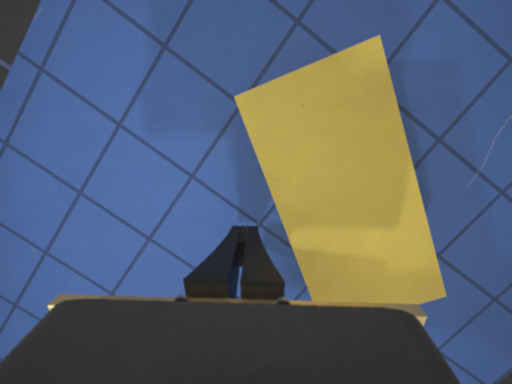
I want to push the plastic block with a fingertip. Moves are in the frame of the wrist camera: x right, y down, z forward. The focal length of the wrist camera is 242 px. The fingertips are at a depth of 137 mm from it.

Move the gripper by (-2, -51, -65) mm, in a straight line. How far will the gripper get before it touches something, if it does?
All the way

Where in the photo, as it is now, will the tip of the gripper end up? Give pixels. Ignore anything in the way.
(229, 106)

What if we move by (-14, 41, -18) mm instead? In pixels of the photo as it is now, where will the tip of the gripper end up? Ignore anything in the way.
(215, 328)

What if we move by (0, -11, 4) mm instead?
(246, 216)

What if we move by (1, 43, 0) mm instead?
(246, 314)

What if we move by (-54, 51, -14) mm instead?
(138, 342)
